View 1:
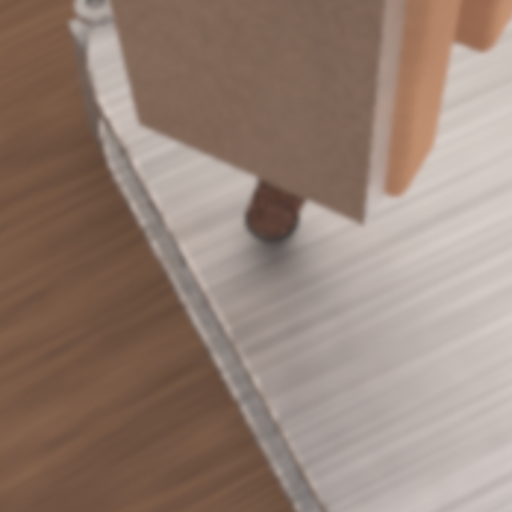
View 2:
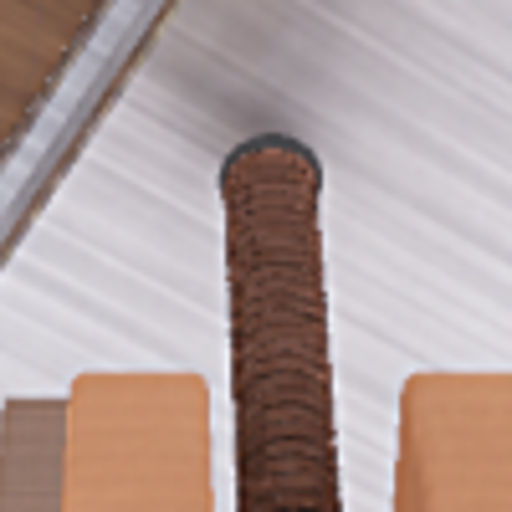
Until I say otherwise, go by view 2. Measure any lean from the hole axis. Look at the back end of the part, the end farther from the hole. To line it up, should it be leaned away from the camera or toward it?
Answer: Toward it

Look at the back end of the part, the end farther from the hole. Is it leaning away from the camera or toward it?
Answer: Away
